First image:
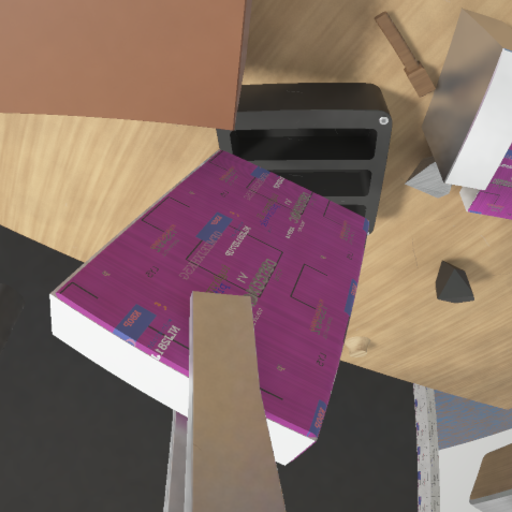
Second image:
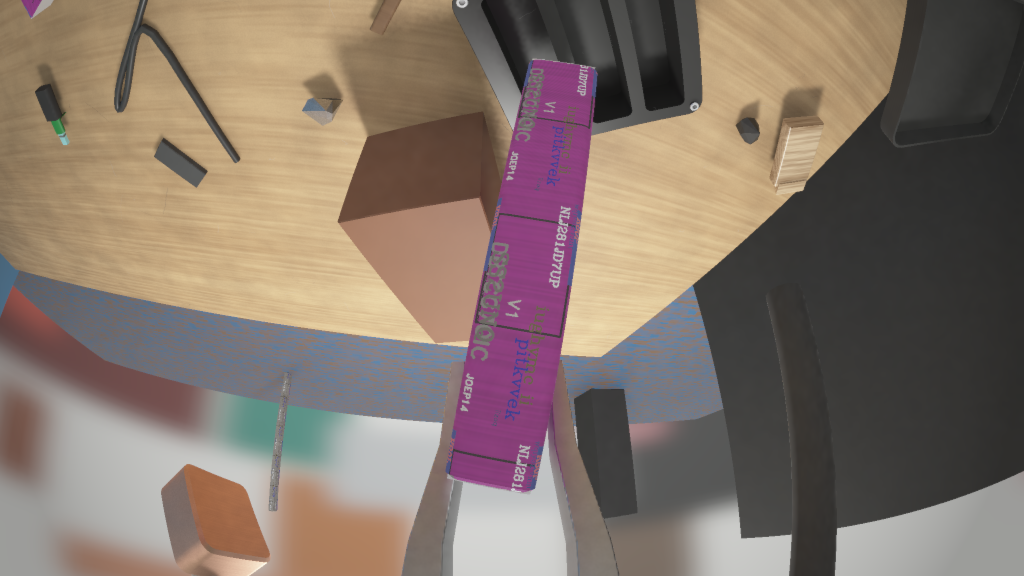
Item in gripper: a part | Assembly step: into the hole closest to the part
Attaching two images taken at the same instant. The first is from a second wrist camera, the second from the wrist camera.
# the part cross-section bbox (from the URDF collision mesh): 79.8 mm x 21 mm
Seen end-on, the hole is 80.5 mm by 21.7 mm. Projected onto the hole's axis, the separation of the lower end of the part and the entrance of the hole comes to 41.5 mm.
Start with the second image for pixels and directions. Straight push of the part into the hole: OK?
No. Swing the part's back end 16° to the right and 17° nearer to the camera, pivoting on its leading end. Roll it 20° anticlockwise, as seen from its back end. Move the part 3.1 mm to the left and 8.6 mm nearer to the camera. Then guide it straight in.
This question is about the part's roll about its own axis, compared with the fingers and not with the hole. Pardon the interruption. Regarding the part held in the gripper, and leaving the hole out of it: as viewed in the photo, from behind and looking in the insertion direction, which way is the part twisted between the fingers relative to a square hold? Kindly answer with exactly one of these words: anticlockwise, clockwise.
anticlockwise
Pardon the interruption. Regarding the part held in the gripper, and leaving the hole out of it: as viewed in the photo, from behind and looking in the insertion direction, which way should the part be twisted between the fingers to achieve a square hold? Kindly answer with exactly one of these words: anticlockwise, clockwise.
clockwise
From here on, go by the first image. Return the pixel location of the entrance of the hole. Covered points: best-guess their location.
(303, 144)
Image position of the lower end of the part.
(287, 200)
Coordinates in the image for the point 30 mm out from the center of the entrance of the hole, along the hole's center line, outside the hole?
(305, 181)
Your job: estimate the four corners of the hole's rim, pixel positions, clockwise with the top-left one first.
(228, 130), (378, 128), (373, 160), (233, 161)
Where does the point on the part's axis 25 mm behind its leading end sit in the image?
(272, 225)
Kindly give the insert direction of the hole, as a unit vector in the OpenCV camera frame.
[0.13, -0.75, 0.64]
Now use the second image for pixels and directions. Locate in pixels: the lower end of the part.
(555, 132)
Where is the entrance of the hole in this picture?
(535, 68)
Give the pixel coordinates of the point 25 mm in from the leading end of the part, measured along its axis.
(546, 188)
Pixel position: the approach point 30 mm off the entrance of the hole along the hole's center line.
(541, 101)
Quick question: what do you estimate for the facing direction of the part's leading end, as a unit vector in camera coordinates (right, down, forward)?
[0.18, -0.96, 0.19]
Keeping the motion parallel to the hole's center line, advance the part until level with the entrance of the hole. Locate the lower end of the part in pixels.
(545, 83)
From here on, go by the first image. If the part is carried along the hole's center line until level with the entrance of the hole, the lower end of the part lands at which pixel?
(287, 147)
